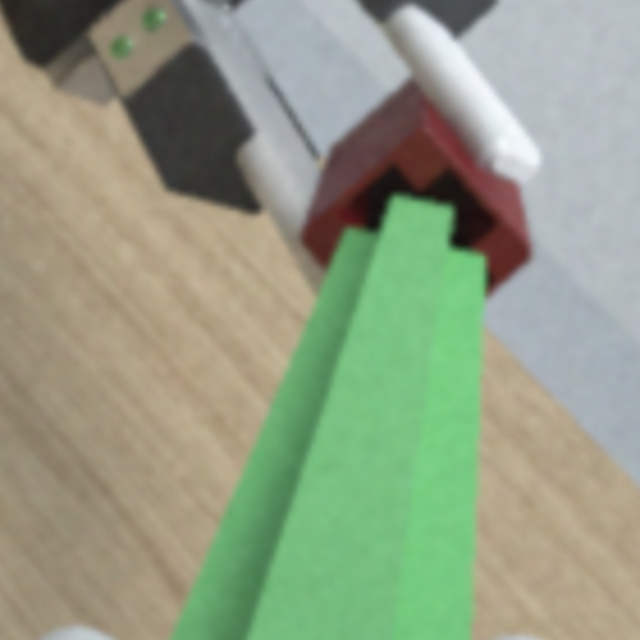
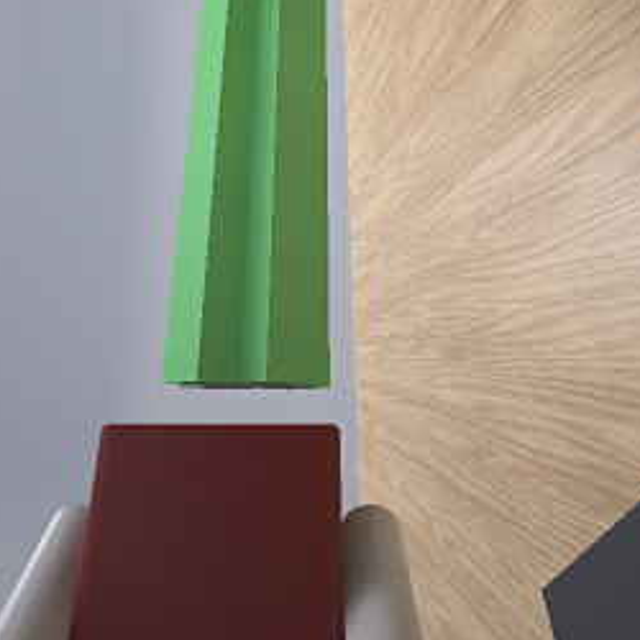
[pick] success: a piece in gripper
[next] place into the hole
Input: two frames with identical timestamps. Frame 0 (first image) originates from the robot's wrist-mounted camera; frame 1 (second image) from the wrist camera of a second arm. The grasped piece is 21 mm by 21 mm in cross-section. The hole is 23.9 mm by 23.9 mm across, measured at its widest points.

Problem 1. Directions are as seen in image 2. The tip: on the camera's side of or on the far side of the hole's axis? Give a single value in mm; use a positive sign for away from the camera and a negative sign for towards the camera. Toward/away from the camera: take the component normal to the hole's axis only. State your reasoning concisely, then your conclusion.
Image 2: tip at [248, 385], hole at [230, 431]
Image 1: tip at [410, 272], hole at [415, 245]
Let g be the gap along the axis, d the offset away from image 2's camera, and s the offset to the right in image 2
s ≈ 1.9 mm
In image 2 it looks 5.3 mm out along the axis: 1.0 g - 0.06 d = 5.3
In image 1 it looks -0.5 mm across the axis (right is positive): 0.77 d - 0.64 s = -0.5
Solving: g = 5.4 mm, d = 0.9 mm
Answer: 0.9
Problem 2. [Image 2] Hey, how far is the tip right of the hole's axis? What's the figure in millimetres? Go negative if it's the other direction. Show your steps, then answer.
Tip at [248, 385], hole at [230, 431]
Gap along the axis ≈ 5.4 mm
Pushed straight in, it lands at [245, 432]
Its miss has a component of 14.9 px right
Scale that way ≈ 7.85 px/mm
Offset = 14.9 / 7.85 = 1.9 mm
Answer: 1.9
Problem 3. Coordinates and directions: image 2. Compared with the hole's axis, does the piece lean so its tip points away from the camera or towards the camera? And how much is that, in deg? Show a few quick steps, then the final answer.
Tip at [248, 385]
50 mm back along its center line: [263, 58]
If it were straight, that would be at [262, 68]
The difference has a component of 10.4 px towards the camera
At about 3.11 px/mm, that's 10.4 / 3.11 = 3.3 mm
Its tail end leans asin(3.3 / 50) = 4° that way, so its tip points away from the camera
Answer: 4 degrees away
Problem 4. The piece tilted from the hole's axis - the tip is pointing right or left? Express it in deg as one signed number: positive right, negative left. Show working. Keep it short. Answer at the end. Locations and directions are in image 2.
Tip at [248, 385]
50 mm back along its center line: [263, 58]
If it were straight, that would be at [262, 68]
The difference has a component of 0.3 px right
At about 5.76 px/mm, that's 0.3 / 5.76 = 0.1 mm
Its tail end leans asin(0.1 / 50) = 0° that way
Answer: 0
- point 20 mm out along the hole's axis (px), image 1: [412, 299]
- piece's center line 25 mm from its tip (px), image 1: [395, 339]
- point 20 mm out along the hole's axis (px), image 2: [240, 271]
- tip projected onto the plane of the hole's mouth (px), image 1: [411, 258]
